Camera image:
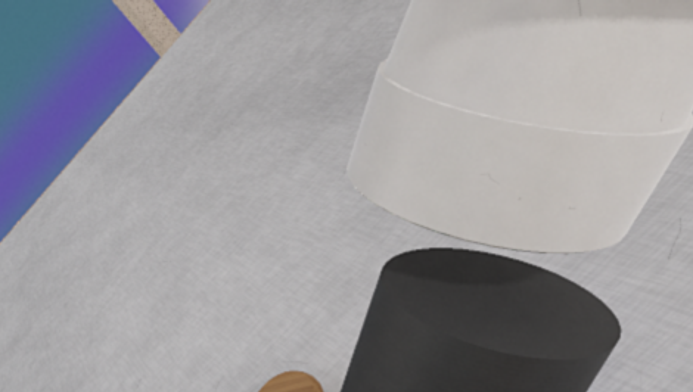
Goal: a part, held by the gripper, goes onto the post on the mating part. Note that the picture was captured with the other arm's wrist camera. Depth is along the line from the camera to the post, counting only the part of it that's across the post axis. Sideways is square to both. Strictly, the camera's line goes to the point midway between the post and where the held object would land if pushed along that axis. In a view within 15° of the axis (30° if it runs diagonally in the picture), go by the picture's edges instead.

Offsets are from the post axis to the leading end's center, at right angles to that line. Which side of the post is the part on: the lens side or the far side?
the far side

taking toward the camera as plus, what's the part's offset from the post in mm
-8.6 mm

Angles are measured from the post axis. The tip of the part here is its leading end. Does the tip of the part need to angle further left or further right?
Further right

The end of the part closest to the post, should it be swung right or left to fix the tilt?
It should be swung right.

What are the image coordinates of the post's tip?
(493, 296)

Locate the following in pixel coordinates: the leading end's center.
(476, 193)

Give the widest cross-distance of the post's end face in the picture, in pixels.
248

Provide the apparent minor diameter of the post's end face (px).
94

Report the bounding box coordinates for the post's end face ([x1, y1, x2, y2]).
[380, 247, 620, 359]

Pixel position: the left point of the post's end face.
(383, 265)

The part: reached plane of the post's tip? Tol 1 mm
no

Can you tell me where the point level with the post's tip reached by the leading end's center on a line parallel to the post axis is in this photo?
(452, 253)
